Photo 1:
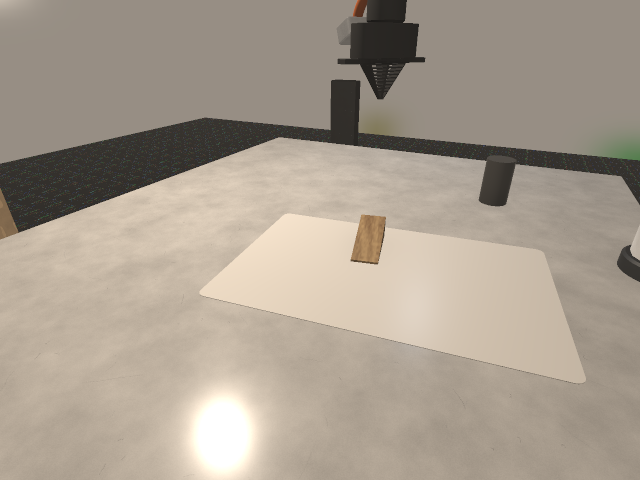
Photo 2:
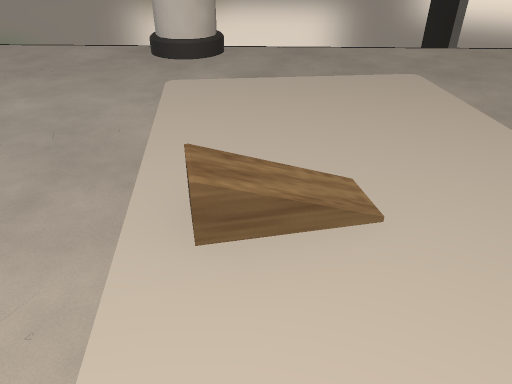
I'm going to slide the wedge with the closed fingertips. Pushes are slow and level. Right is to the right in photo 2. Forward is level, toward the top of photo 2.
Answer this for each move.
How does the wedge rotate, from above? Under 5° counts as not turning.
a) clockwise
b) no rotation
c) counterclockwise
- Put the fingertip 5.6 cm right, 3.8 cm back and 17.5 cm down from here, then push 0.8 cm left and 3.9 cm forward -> b
